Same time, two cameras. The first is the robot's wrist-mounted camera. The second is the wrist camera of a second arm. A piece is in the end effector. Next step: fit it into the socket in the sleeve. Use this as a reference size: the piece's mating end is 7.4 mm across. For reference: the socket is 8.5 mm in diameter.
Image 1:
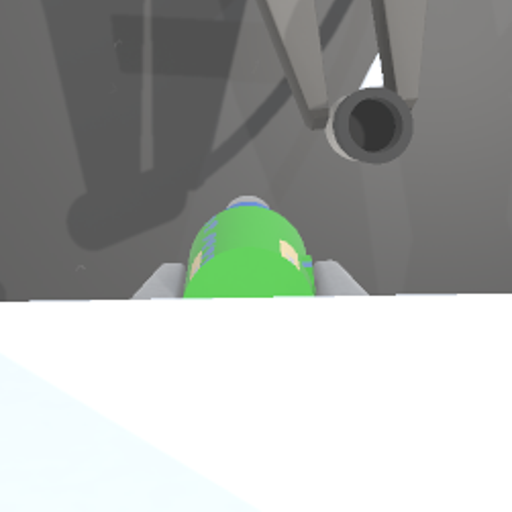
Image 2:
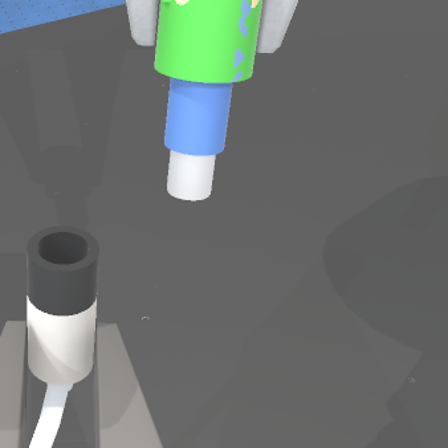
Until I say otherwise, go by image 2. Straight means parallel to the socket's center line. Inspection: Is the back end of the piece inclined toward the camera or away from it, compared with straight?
The back end is inclined 11° away from the camera.

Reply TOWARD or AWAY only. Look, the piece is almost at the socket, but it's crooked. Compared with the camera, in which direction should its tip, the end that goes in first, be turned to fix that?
AWAY

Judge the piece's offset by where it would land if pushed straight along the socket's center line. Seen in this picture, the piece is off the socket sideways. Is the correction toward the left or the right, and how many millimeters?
Toward the left, 20 mm

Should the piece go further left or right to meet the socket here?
left

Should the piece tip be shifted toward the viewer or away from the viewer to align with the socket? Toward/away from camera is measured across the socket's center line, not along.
toward

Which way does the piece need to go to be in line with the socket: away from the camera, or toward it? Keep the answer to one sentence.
It needs to go toward the camera.
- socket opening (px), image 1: (375, 125)
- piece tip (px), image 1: (247, 219)
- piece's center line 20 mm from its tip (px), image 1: (248, 262)
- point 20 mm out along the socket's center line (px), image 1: (393, 123)
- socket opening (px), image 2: (63, 247)
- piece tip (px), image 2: (188, 192)
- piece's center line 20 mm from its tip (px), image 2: (201, 77)
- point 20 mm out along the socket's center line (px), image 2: (65, 141)
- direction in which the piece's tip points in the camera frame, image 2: [-0.04, 0.91, 0.41]
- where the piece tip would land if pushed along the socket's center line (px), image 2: (186, 207)
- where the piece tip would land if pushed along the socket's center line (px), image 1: (247, 218)
